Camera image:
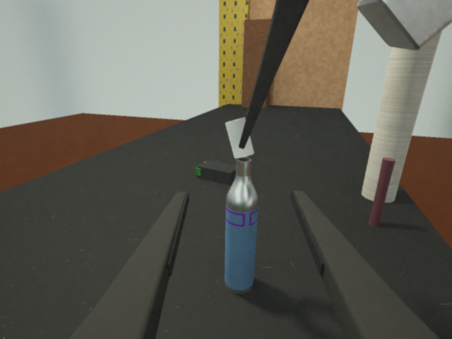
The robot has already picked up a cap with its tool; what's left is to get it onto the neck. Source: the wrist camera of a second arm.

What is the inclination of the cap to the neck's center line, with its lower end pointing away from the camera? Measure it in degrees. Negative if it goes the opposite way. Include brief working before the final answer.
If it were straight, the cap would be seen about 73° from end-on
It's seen about 82° from end-on
Its top leans 82 - 73 = 9° farther from the camera, so its lower end points closer to the camera
Answer: -9
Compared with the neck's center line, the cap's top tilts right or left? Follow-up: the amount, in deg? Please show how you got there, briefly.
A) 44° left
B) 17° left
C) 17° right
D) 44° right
Lower end at [244, 155]
20 mm back along its center line: [237, 129]
If it were straight, that would be at [245, 129]
The difference has a component of 7.8 px left
At about 1.36 px/mm, that's 7.8 / 1.36 = 5.7 mm
Its top leans asin(5.7 / 20) = 17° that way, so its lower end points right
Answer: B
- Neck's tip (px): [243, 159]
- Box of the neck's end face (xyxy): [236, 157, 251, 161]
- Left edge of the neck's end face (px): [236, 159]
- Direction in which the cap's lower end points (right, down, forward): [0.26, 0.95, 0.17]
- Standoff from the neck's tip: 2.5 mm
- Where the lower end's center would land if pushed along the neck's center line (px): [244, 158]
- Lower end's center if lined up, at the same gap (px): [243, 156]
